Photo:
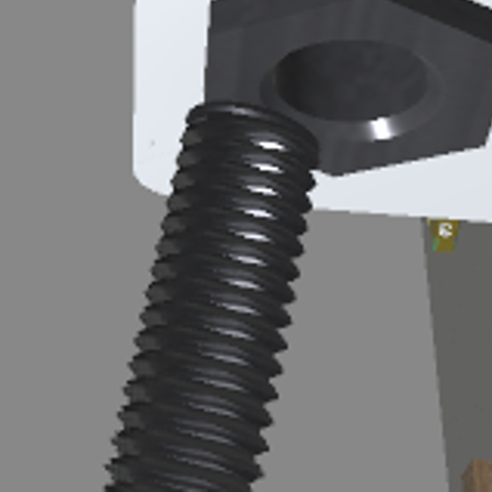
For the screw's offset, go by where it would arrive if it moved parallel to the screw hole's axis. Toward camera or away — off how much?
2.5 mm away from the camera.

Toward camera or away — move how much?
2.5 mm toward the camera.

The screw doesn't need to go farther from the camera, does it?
No, it doesn't.

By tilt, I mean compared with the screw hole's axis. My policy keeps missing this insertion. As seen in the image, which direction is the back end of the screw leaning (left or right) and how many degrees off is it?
Left, 13 degrees

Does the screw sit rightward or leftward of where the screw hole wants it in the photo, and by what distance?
Leftward, 7.0 mm

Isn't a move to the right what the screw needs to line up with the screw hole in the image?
Yes

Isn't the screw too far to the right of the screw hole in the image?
No

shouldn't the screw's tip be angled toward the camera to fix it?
no

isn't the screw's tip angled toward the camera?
yes

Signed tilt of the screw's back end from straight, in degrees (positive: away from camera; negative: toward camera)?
+10°
